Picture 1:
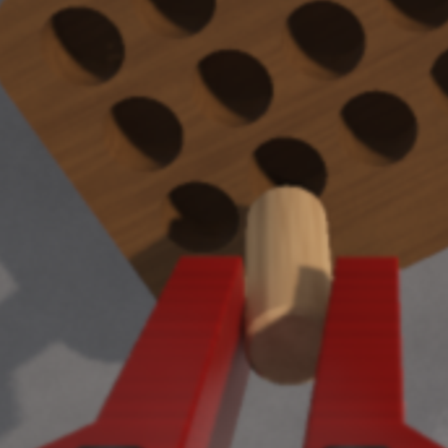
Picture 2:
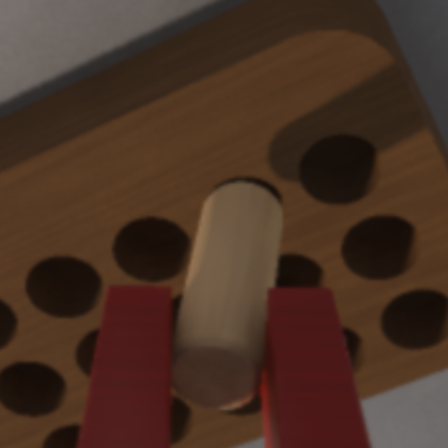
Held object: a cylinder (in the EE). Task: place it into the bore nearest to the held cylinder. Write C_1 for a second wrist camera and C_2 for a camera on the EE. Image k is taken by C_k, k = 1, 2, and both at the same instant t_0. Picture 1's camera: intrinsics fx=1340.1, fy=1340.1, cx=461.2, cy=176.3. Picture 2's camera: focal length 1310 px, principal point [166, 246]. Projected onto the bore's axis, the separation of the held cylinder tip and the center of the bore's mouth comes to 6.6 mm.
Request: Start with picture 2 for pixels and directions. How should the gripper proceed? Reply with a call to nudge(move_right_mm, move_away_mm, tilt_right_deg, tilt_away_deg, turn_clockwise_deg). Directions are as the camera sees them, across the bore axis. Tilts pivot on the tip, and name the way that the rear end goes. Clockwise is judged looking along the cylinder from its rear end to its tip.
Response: nudge(0.2, 4.0, 8, 0, 0)

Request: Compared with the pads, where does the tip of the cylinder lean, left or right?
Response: Right

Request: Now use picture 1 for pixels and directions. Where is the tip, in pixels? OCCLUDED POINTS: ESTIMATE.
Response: [286, 220]

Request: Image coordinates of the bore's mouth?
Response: [286, 174]

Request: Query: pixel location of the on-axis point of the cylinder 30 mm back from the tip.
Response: [290, 332]

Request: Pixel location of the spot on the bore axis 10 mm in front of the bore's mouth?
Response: [278, 204]

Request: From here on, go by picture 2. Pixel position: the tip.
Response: [243, 213]

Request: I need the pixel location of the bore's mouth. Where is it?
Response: [244, 211]

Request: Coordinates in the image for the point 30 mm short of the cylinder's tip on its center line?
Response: [217, 356]

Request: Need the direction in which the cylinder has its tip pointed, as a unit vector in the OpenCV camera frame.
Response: [0.15, -0.57, 0.81]

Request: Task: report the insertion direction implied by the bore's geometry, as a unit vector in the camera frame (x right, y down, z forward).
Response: [0.01, -0.57, 0.82]

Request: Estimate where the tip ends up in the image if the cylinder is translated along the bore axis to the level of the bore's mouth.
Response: [241, 187]

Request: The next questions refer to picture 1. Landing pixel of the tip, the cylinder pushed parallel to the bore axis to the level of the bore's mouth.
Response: [292, 199]
